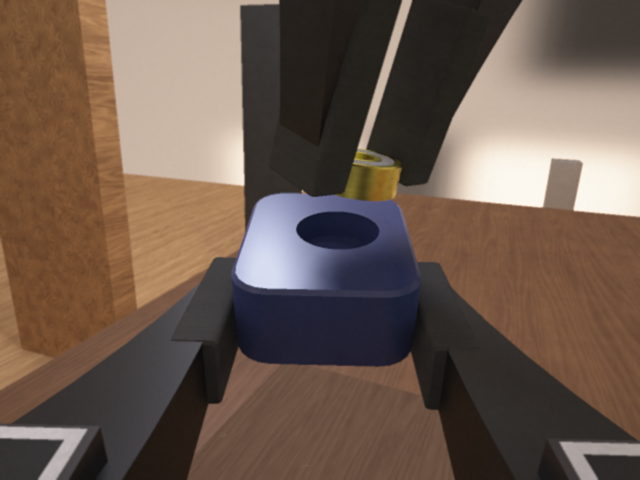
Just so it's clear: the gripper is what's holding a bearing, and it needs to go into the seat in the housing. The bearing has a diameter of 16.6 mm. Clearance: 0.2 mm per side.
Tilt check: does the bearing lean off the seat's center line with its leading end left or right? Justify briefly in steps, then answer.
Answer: Leading end at [352, 187]
10 mm back along its center line: [362, 134]
If it were straight, that would be at [354, 135]
The difference has a component of 7.3 px right
At about 5.52 px/mm, that's 7.3 / 5.52 = 1.3 mm
Its tail end leans asin(1.3 / 10) = 7° that way, so its leading end points left
=> Left

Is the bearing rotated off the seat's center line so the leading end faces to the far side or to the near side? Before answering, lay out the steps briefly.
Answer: If it were straight, the bearing would be seen about 68° from end-on
It's seen about 76° from end-on
Its tail end leans 76 - 68 = 8° to the far side, so its leading end points to the near side
=> Near side
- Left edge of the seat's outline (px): [296, 227]
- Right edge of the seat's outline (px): [379, 230]
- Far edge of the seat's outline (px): [338, 211]

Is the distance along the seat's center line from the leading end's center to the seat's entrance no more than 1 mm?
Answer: No
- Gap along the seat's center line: 10.3 mm
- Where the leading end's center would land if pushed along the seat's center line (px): [349, 234]
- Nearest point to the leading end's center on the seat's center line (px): [339, 182]
